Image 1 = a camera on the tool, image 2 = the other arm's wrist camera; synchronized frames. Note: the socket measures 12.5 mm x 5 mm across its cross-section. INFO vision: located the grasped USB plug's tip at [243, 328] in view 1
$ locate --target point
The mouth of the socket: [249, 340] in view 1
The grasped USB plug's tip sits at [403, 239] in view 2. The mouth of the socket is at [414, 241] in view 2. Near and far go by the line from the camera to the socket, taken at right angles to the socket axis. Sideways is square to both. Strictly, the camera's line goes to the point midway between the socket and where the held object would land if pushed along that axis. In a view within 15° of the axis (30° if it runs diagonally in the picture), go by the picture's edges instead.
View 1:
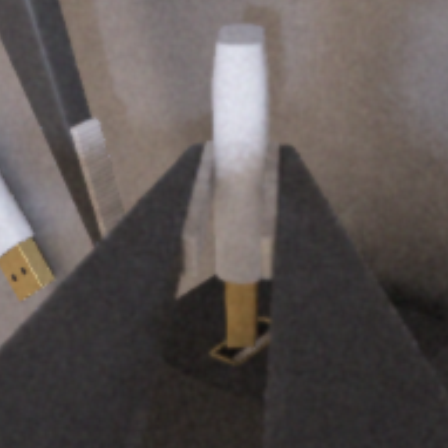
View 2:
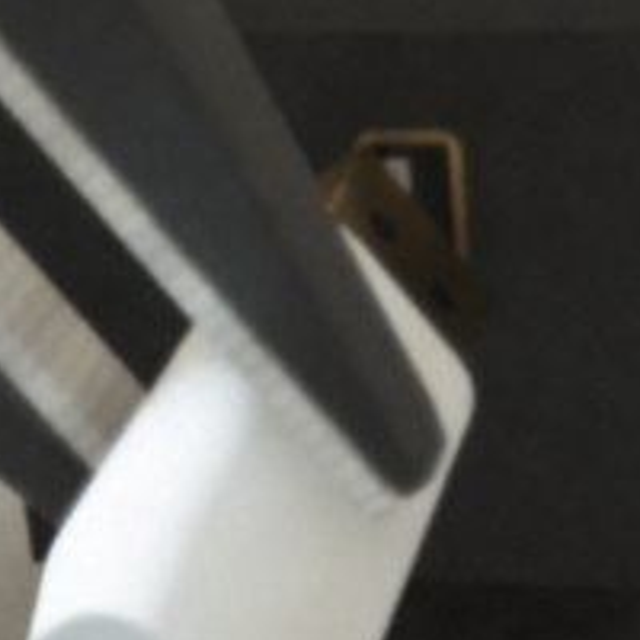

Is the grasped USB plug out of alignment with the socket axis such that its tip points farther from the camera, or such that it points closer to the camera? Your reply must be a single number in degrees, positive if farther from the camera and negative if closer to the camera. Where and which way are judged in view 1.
-1
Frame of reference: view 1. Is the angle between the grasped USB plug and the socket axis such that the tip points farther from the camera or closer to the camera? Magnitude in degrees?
1° closer
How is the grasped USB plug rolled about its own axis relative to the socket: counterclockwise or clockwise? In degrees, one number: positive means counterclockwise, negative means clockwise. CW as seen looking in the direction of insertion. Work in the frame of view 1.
35
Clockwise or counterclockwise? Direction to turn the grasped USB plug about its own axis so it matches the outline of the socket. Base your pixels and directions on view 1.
clockwise
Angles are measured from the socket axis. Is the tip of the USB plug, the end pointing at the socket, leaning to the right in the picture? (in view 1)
No
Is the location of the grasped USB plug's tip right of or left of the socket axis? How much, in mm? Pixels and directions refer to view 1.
1 mm left
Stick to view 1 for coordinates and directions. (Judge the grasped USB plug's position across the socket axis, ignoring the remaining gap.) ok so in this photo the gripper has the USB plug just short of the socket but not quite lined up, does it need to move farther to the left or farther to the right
farther to the right
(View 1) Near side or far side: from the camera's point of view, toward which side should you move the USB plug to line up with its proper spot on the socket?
Far side
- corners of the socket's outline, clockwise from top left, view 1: [213, 353], [260, 319], [284, 328], [237, 363]
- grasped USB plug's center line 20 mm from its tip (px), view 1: [242, 215]
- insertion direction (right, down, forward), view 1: [0.03, 0.93, 0.36]
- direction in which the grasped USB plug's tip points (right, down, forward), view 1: [0.00, 0.94, 0.34]
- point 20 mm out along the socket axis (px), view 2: [339, 390]
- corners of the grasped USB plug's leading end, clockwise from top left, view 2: [309, 181], [367, 140], [497, 297], [439, 336]
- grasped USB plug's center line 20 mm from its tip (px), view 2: [321, 403]
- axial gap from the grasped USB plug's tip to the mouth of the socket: 3 mm
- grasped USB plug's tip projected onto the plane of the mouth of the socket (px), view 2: [413, 220]
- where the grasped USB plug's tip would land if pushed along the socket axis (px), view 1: [243, 344]
